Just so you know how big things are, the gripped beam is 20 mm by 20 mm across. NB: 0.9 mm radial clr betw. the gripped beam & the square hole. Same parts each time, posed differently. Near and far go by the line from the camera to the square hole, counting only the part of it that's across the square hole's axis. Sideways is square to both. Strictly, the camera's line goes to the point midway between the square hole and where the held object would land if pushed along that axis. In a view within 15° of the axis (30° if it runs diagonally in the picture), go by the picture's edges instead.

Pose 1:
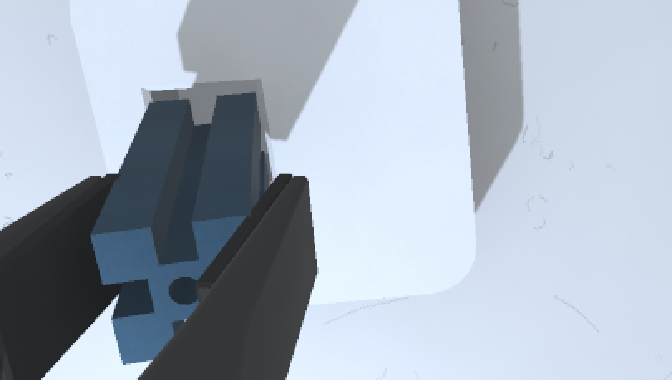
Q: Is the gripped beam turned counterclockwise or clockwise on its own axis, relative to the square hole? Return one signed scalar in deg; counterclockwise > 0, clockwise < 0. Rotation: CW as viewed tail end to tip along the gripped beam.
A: -1

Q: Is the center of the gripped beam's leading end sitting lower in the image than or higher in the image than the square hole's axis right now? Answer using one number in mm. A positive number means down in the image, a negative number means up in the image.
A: -1

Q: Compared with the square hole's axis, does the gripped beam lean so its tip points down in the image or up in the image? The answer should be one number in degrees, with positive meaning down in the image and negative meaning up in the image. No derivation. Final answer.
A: 0

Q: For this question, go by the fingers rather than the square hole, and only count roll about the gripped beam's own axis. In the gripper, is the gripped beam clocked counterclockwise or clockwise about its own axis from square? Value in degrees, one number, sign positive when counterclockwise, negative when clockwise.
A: 2

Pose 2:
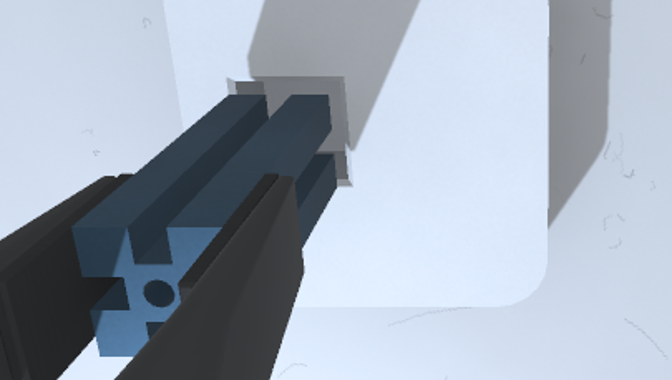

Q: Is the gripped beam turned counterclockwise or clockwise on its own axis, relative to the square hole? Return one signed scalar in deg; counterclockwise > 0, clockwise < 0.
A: 0

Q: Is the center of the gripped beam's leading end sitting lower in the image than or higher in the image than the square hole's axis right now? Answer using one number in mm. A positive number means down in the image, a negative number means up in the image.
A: 0

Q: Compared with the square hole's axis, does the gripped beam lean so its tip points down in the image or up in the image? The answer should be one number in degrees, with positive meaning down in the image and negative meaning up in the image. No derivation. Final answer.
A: 0

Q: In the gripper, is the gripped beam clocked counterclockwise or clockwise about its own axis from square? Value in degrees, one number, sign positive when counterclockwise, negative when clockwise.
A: 0

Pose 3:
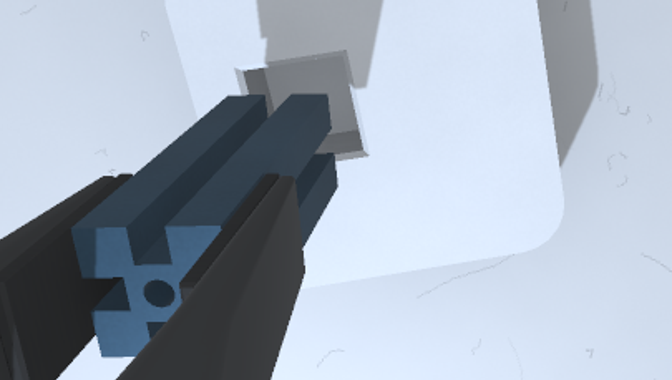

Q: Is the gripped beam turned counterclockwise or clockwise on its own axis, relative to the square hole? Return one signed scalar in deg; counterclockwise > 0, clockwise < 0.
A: -7

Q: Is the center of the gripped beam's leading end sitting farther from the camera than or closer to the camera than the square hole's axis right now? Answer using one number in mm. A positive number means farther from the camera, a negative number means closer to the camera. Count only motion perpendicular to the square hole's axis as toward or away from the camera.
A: 3

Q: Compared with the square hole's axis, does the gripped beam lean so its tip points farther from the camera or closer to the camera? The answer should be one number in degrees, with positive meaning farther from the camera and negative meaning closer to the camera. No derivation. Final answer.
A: -4

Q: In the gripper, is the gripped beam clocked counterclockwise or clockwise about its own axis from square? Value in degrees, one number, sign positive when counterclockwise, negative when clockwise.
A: 1

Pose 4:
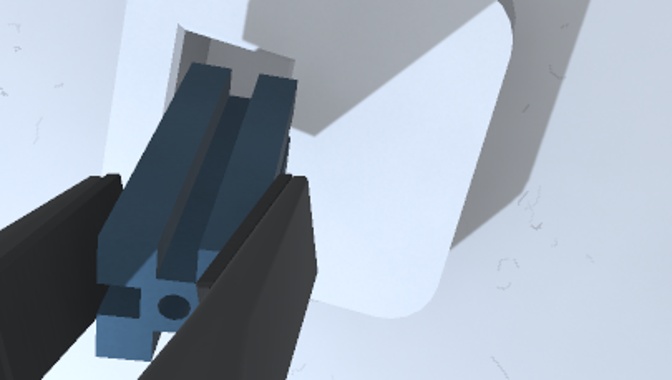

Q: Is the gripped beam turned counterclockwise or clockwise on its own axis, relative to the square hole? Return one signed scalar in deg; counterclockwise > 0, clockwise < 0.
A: 5

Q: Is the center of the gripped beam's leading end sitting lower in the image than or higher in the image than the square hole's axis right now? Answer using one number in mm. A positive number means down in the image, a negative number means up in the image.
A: 2

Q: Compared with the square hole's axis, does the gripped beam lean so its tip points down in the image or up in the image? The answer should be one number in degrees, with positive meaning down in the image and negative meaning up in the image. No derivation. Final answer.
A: -7

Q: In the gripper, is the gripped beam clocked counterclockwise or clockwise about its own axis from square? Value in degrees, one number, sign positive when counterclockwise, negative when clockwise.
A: -14

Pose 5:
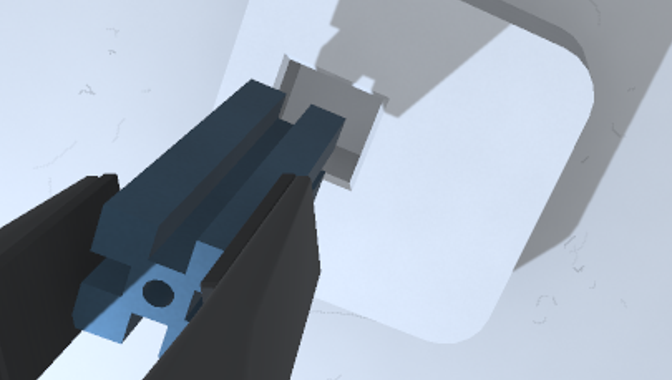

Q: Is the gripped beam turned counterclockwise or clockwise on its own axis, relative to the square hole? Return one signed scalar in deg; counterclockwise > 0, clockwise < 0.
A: 0

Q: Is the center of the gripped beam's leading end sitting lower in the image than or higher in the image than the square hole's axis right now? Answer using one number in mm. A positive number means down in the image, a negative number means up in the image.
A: -1

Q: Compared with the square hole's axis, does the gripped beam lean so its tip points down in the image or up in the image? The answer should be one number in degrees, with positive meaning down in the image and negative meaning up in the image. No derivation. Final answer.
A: -1

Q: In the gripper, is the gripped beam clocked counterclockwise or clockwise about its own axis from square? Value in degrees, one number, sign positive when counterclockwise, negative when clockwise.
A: -24

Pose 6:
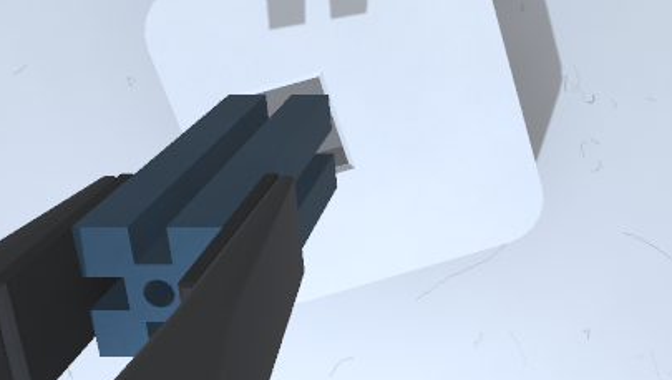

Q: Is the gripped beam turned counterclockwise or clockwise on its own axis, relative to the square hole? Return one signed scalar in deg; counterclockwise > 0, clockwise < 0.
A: -14

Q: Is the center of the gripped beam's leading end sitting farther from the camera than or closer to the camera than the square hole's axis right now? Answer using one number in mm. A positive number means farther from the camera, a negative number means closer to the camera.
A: -6

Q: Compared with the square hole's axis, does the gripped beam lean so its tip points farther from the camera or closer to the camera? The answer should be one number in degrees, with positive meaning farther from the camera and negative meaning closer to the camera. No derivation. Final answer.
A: -7

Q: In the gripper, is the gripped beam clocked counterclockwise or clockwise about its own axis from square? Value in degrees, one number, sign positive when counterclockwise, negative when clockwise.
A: 0

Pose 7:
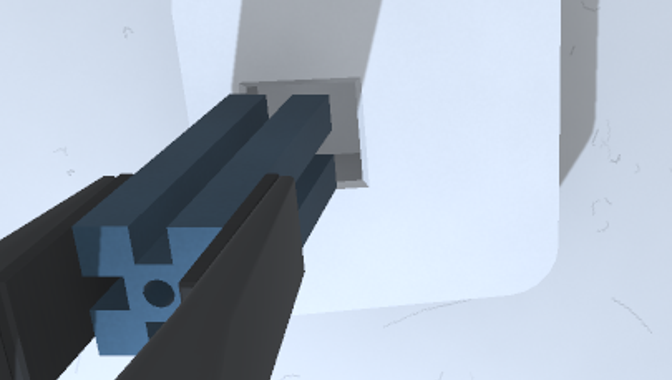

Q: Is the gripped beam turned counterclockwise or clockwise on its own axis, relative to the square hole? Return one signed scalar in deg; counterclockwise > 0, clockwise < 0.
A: 0

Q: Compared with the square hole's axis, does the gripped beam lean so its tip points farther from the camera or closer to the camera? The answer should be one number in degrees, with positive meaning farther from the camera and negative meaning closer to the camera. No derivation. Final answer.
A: -3

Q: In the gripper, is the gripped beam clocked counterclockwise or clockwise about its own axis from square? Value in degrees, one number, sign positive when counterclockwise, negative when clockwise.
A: 0

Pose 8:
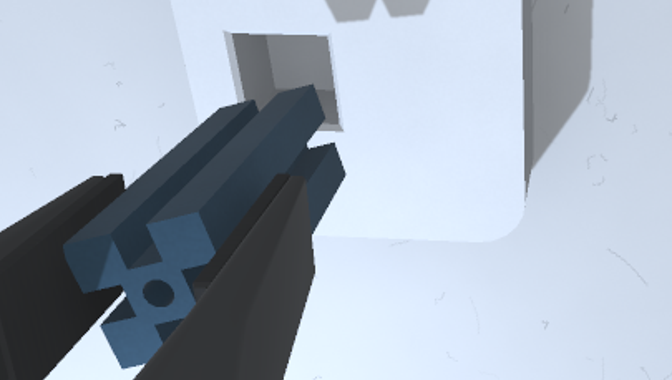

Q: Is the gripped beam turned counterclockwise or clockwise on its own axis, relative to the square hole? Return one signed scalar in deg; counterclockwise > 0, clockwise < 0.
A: 14

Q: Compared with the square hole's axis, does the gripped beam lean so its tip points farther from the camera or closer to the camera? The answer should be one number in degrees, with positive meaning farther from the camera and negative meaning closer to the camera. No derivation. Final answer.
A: 10

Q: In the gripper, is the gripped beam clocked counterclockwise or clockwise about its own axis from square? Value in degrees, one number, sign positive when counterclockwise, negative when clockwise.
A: 14
